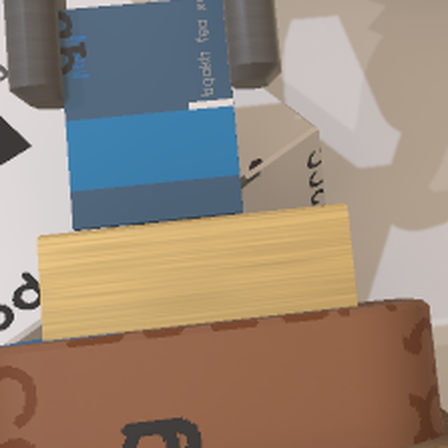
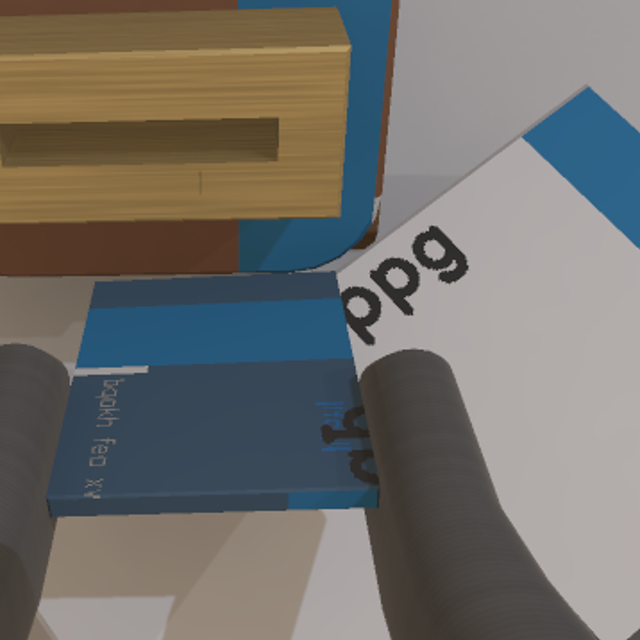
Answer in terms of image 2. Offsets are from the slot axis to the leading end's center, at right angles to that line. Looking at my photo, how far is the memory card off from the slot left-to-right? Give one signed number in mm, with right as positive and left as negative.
+8.6 mm
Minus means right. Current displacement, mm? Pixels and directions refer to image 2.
-8.6 mm
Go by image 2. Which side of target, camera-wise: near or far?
Far.
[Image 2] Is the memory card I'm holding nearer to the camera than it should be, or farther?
It's farther than it should be.
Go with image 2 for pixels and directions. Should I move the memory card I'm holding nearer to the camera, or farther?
I should move it nearer.
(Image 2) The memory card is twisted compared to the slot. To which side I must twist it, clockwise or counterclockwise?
Clockwise
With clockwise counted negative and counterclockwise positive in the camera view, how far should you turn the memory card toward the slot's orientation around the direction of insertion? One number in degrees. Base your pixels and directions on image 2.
-2°
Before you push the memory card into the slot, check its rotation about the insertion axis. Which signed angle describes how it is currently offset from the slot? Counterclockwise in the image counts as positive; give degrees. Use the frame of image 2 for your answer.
+2°
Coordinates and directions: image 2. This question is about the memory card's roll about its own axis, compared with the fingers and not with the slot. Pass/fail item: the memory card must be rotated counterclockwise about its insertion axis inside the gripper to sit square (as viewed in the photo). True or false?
False
